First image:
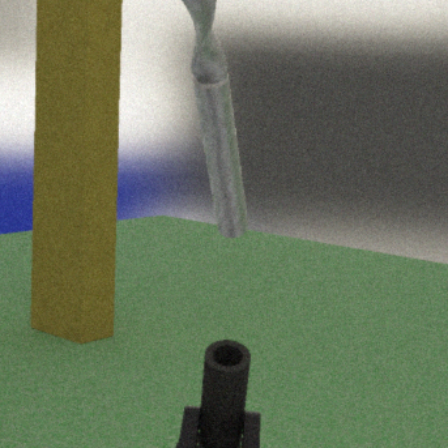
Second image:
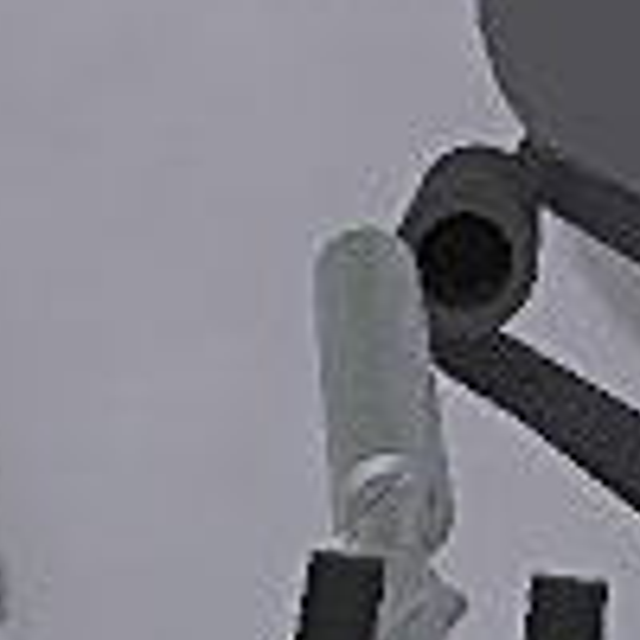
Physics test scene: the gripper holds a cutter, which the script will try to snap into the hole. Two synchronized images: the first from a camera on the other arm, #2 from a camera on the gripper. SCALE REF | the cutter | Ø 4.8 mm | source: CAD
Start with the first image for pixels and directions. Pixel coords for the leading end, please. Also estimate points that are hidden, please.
(233, 228)
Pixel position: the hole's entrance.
(227, 355)
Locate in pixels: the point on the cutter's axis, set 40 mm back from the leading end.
(199, 4)
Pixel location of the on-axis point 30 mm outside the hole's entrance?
(242, 201)
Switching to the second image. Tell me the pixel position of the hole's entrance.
(464, 261)
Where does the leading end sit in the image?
(365, 275)
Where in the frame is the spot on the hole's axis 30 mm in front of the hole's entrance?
(449, 317)
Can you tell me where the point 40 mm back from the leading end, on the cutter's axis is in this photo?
(407, 631)
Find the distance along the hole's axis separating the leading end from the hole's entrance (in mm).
22.2 mm
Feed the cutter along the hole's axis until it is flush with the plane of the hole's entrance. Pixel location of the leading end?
(384, 238)
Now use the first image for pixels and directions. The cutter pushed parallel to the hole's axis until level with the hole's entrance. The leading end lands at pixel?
(223, 338)
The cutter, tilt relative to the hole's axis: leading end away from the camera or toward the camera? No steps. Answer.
away
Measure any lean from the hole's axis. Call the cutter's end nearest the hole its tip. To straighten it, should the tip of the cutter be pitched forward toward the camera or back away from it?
The tip should be pitched forward toward the camera.
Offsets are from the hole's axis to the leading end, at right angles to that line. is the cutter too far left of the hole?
yes
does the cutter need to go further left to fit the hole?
no
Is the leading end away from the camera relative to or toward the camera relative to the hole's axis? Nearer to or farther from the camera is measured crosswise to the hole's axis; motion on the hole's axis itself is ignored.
away
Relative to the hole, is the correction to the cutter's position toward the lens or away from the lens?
Toward the lens
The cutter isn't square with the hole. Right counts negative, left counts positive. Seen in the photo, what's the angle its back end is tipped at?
10°
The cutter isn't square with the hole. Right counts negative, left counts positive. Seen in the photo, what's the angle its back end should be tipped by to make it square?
-10°
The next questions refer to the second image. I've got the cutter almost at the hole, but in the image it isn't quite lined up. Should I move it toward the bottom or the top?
bottom
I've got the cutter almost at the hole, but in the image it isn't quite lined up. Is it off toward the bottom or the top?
top
